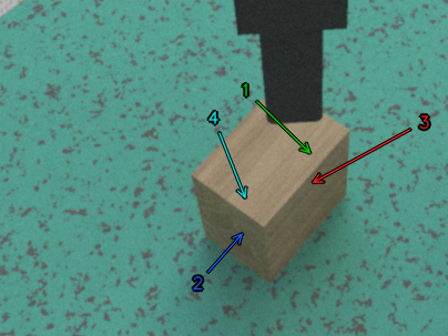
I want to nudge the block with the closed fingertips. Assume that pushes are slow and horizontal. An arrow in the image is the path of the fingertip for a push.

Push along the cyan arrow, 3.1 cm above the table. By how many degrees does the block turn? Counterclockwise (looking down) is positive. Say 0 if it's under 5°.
35
